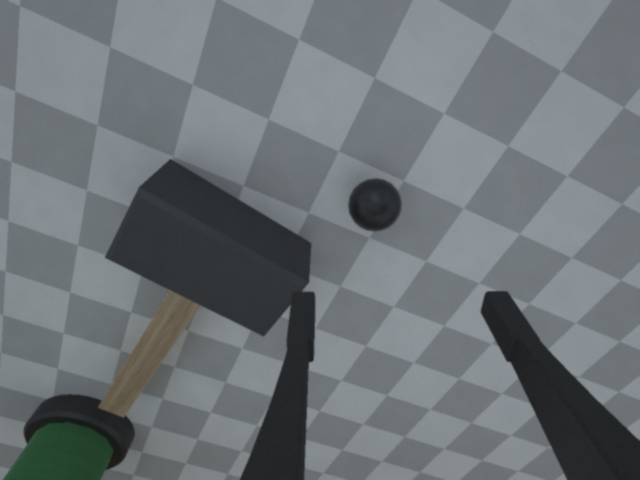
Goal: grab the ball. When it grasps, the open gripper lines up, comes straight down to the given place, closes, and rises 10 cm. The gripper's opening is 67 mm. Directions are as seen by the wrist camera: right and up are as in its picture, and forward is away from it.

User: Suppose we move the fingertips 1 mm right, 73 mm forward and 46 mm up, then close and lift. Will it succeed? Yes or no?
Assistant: Yes
